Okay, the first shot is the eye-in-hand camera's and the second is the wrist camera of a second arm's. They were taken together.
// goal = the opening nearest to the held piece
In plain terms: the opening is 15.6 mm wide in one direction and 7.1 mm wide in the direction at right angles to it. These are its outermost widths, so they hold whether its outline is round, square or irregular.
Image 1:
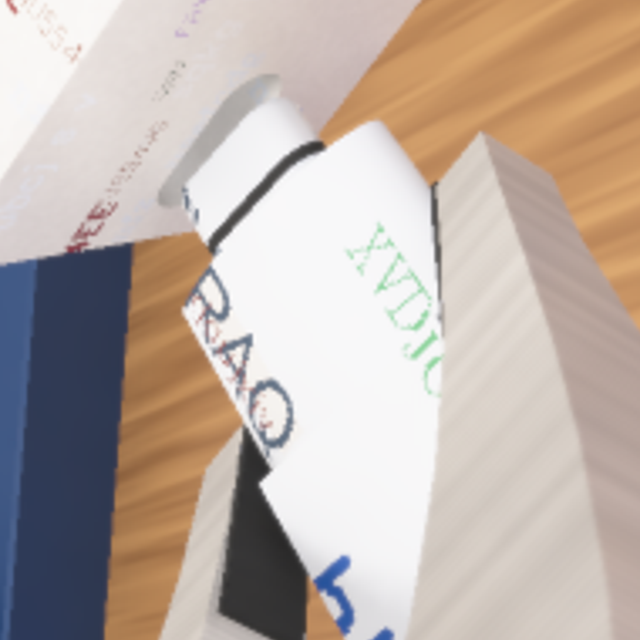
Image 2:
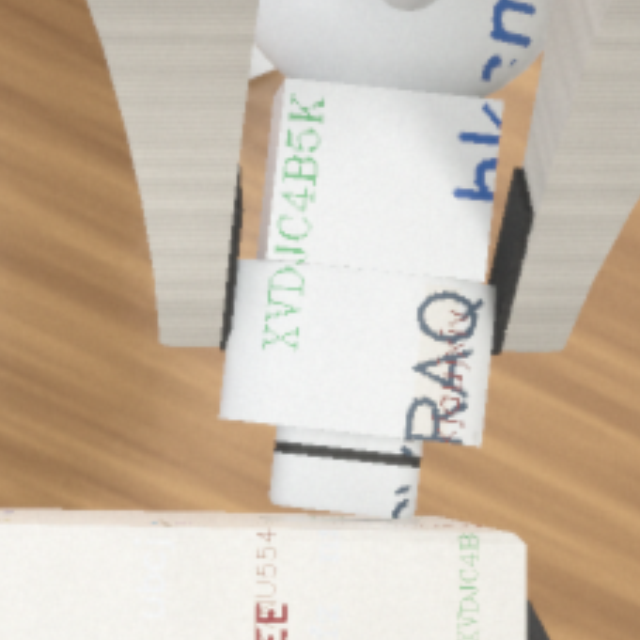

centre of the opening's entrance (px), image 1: x=220, y=141
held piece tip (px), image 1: x=235, y=149
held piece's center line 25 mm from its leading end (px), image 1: x=402, y=410
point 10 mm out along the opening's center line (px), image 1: x=289, y=231
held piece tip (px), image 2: x=341, y=511
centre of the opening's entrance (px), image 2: x=340, y=519
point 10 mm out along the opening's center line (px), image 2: x=341, y=414
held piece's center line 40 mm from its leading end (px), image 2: x=385, y=96
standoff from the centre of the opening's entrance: 0.8 mm
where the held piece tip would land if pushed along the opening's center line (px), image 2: x=341, y=519
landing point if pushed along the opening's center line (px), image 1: x=230, y=143

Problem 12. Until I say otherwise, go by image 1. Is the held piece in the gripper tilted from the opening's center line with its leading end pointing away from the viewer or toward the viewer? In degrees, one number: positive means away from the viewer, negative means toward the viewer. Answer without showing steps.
-2

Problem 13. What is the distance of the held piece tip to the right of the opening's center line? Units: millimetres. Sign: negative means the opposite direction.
0.6

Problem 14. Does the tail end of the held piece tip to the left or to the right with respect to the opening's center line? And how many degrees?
left, 5°

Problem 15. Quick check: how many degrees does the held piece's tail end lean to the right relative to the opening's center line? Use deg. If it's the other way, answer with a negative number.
-5

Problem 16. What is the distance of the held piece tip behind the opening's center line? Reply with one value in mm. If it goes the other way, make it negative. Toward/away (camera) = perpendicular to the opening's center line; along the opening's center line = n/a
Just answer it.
1.5

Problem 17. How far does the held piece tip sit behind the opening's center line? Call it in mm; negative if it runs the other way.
1.5
